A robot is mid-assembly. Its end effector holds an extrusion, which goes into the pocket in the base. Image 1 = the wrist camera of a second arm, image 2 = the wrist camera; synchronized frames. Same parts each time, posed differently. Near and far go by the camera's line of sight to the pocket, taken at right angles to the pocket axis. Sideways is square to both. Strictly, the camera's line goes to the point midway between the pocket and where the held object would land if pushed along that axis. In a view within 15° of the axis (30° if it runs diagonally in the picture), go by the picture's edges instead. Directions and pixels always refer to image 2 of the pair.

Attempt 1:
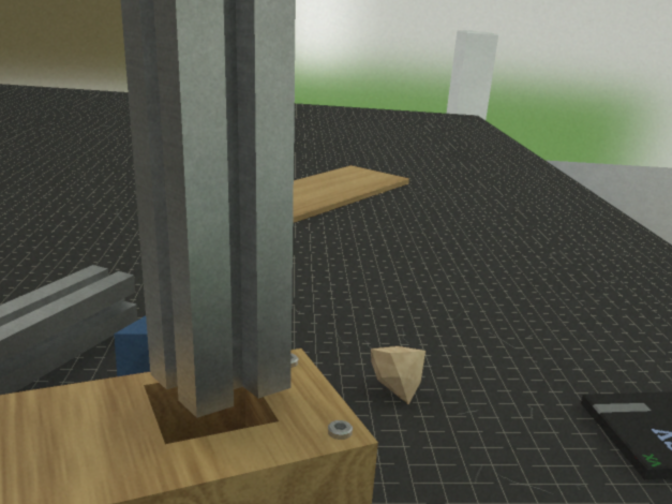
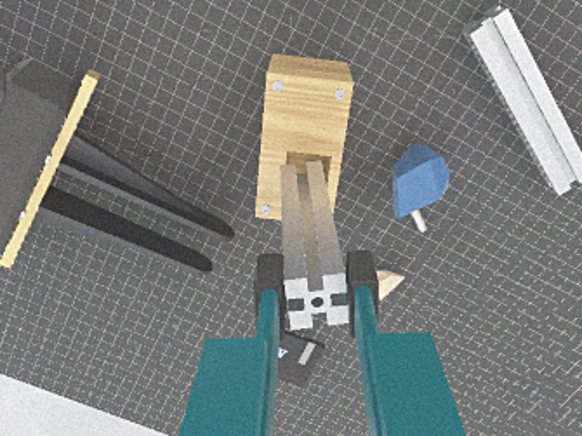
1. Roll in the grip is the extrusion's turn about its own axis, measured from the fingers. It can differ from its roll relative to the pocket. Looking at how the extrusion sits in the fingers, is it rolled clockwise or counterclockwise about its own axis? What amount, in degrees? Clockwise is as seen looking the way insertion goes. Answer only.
counterclockwise, 4.2°
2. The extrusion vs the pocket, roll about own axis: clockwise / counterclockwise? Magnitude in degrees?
counterclockwise, 13.1°
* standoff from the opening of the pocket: 5.6 mm

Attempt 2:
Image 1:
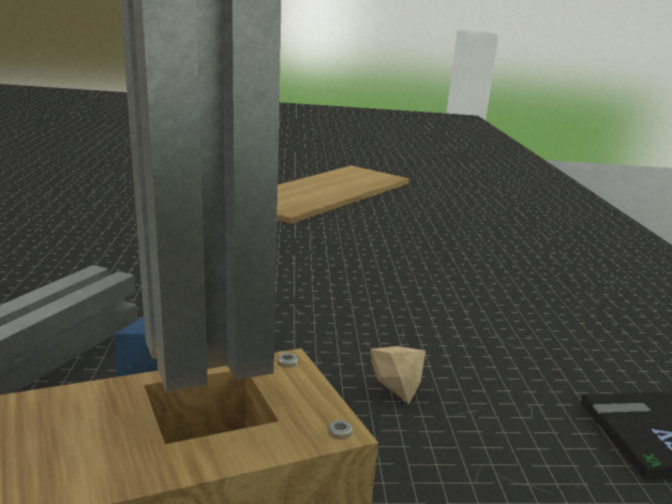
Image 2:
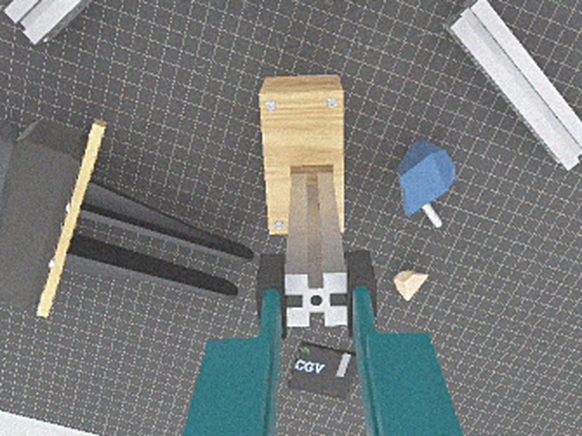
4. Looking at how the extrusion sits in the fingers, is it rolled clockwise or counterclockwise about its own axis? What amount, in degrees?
0.0°
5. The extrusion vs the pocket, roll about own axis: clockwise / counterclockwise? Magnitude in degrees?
0.0°
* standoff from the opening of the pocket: 10.5 mm

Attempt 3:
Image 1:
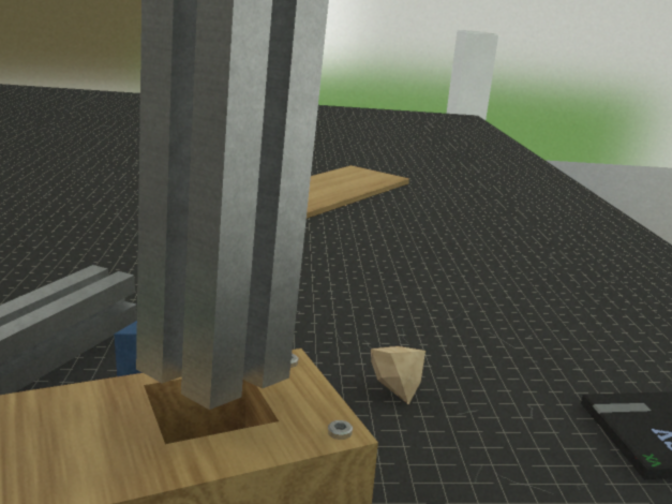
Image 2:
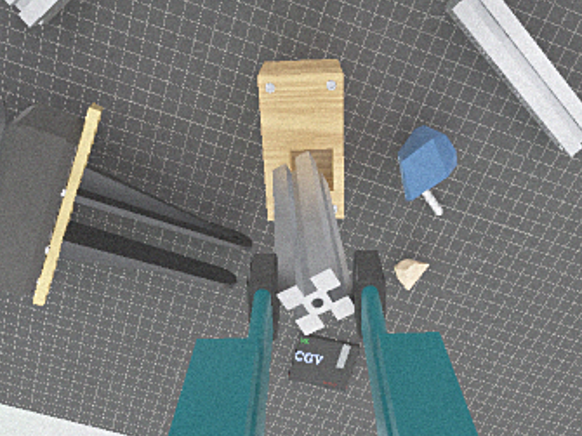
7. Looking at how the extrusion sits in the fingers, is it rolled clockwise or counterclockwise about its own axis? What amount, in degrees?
counterclockwise, 26.6°
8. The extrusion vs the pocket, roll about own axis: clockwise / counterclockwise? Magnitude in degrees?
counterclockwise, 26.8°
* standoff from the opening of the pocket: 10.0 mm

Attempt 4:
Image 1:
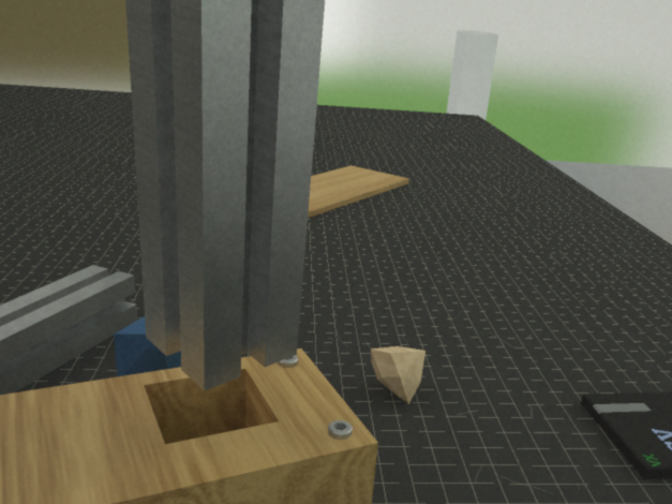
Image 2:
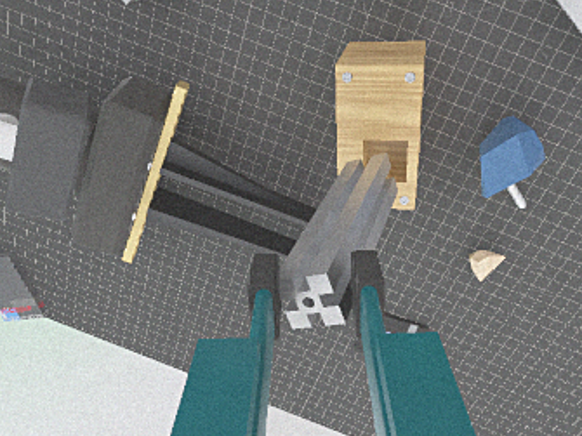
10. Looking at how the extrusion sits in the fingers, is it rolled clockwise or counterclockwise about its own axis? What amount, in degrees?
counterclockwise, 18.3°
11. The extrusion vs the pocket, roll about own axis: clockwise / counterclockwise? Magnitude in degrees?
counterclockwise, 17.7°
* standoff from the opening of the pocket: 15.0 mm

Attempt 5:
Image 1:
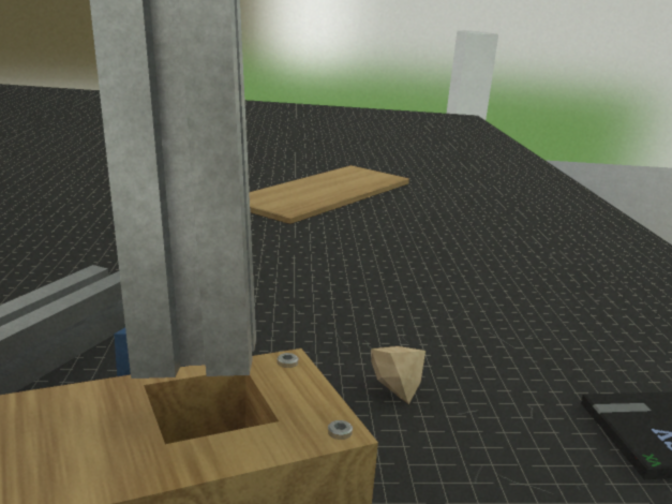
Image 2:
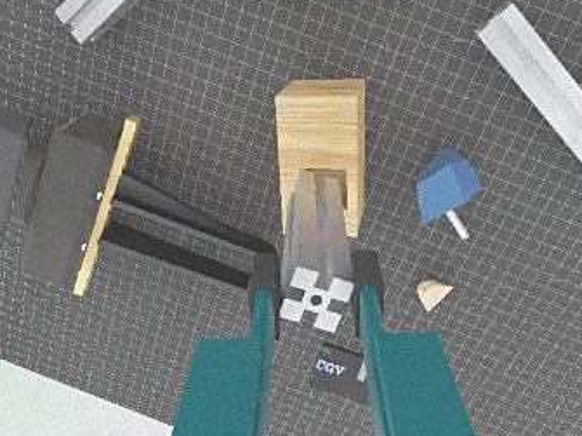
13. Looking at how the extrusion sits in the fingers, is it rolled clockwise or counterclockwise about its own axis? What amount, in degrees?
clockwise, 21.1°
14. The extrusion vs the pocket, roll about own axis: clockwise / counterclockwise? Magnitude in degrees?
clockwise, 21.1°
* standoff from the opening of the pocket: 13.4 mm
